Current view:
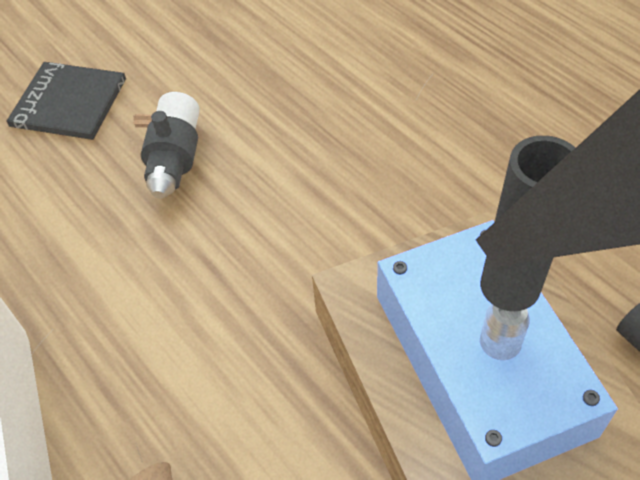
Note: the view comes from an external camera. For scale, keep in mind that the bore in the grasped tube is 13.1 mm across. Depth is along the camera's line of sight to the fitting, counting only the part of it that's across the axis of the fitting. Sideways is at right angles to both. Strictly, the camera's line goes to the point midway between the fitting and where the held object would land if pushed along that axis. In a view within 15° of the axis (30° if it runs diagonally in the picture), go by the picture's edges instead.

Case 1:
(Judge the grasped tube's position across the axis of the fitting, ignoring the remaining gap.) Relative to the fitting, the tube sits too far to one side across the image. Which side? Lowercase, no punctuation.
left

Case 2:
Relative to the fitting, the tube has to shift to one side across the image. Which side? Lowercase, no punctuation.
right

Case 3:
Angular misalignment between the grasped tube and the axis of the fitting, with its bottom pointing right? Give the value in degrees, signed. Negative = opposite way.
-1

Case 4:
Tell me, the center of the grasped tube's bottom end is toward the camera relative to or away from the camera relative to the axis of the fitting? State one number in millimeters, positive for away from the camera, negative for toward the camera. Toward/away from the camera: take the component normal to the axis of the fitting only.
+1

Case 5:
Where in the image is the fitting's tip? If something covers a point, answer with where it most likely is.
[509, 310]

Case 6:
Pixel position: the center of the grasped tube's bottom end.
[510, 286]

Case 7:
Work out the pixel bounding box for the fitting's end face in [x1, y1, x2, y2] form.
[492, 295, 527, 325]

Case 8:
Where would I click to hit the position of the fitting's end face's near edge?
[505, 324]

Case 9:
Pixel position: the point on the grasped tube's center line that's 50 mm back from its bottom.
[546, 164]

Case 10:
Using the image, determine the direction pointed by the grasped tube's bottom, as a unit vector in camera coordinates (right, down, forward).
[0.04, 0.58, 0.81]

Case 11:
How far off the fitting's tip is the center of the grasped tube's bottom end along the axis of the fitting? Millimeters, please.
11 mm

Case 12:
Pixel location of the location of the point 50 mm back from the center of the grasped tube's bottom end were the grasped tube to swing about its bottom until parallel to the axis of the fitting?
[543, 167]

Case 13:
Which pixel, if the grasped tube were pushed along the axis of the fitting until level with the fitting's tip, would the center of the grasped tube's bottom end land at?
[504, 305]
